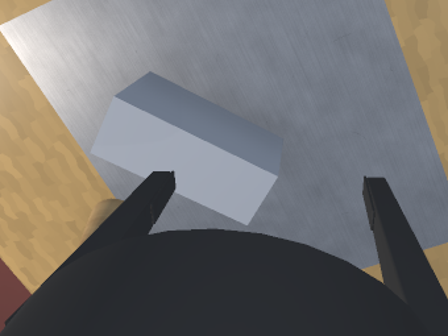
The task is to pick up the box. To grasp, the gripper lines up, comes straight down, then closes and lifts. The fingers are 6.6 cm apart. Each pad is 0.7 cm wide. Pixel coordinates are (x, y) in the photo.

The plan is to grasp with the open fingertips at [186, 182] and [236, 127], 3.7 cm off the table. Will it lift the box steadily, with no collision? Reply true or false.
true
